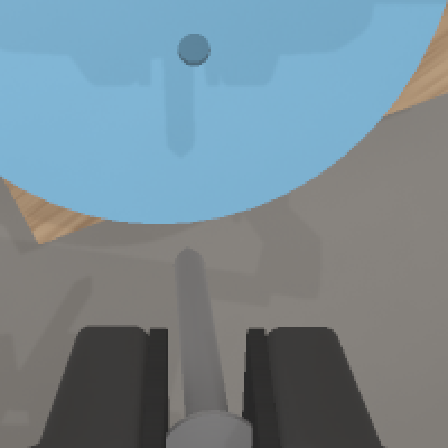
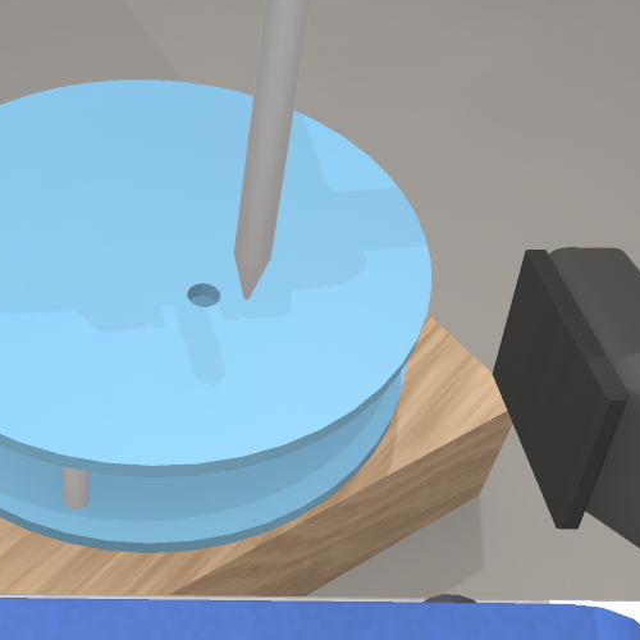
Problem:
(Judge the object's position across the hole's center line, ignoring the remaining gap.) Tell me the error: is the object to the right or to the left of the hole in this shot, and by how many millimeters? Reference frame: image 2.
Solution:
To the right, 8 millimeters
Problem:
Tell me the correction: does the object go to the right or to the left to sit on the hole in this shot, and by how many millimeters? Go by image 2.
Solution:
To the left, 8 millimeters
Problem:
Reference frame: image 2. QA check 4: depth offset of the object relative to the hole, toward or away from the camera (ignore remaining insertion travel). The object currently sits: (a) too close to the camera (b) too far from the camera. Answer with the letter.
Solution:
a
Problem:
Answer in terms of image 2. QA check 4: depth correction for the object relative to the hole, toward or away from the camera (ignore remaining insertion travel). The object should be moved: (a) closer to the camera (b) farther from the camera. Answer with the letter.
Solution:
b
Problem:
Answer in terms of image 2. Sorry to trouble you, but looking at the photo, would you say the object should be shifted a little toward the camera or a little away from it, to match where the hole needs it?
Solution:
away
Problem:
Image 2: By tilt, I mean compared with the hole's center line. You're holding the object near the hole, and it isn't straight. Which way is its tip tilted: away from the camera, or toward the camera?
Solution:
toward
